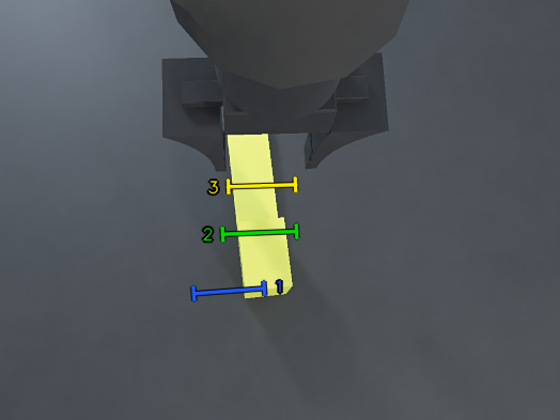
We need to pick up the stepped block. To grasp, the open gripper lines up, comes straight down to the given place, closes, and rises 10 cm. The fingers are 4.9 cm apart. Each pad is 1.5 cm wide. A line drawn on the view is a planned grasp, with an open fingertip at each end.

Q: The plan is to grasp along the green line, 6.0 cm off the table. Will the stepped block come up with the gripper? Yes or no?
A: Yes
